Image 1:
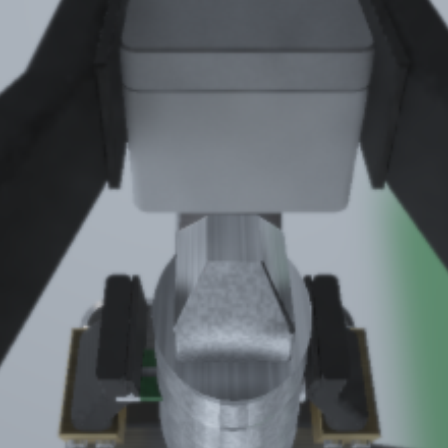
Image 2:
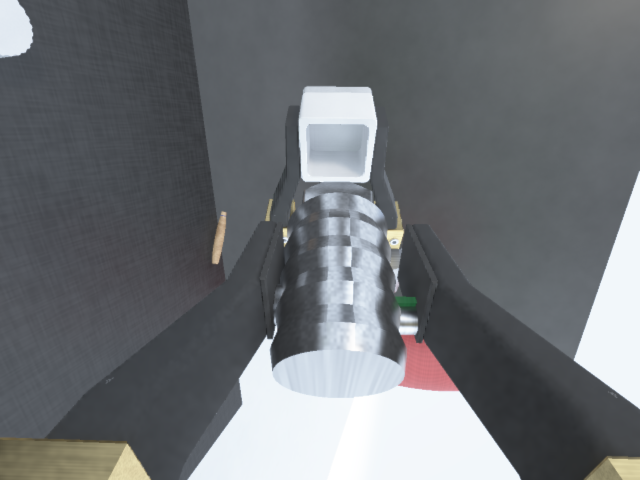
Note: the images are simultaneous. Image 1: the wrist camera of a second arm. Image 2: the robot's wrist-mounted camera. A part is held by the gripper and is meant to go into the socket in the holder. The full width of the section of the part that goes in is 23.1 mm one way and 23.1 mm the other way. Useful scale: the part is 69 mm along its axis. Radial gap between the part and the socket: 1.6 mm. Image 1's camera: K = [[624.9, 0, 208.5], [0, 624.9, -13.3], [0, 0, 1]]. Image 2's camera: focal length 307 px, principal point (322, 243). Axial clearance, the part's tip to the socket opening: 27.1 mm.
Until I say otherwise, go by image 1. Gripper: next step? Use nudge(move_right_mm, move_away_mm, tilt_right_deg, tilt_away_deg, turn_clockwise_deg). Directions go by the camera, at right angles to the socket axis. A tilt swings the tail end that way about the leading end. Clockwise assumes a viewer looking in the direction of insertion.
nudge(0.0, 0.0, 0, 0, 0)
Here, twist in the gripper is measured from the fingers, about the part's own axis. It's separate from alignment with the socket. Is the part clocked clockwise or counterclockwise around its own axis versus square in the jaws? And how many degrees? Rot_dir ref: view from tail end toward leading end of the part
0°
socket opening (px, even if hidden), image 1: (237, 134)
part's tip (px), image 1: (233, 237)
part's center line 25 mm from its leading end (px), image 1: (231, 312)
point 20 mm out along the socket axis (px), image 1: (234, 212)
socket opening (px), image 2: (336, 152)
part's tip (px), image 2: (336, 192)
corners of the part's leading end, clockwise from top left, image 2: (323, 181), (351, 181), (349, 202), (323, 202)
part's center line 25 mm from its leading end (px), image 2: (336, 240)
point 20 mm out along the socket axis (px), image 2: (336, 180)
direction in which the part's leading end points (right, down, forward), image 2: [0.03, -0.75, 0.66]
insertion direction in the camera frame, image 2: [0.03, -0.75, 0.66]
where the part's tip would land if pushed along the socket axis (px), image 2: (336, 152)
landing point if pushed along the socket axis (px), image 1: (237, 134)
